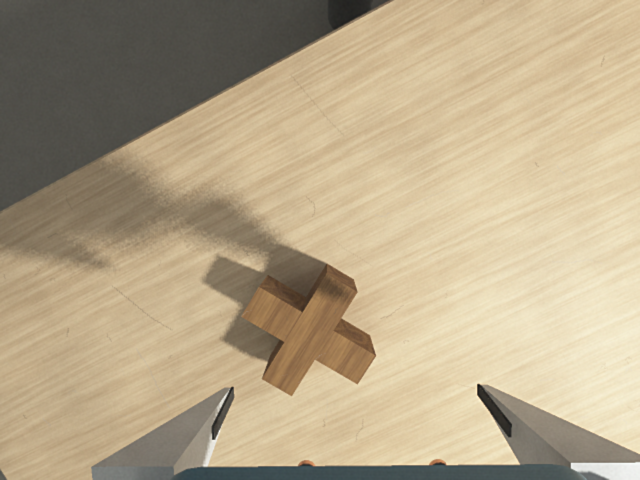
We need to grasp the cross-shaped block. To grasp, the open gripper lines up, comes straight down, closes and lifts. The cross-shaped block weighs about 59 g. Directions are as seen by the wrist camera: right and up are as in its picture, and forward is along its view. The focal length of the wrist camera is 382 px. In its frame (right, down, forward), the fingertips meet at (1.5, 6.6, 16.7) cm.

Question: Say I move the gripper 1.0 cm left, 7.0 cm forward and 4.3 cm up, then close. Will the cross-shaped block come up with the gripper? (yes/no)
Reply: no

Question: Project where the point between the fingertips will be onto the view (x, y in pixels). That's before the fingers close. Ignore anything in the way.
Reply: (328, 276)

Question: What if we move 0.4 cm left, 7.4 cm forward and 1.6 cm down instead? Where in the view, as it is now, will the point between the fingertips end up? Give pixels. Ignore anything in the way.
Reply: (337, 369)

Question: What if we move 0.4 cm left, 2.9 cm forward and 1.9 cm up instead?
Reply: (341, 331)

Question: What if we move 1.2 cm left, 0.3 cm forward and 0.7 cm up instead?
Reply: (328, 371)

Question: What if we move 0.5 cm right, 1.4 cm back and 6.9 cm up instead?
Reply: (370, 233)

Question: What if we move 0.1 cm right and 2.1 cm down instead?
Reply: (357, 439)

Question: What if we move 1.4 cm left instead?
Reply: (322, 390)

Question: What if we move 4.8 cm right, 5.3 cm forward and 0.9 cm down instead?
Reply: (429, 370)

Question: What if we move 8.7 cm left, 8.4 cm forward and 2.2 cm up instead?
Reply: (209, 307)
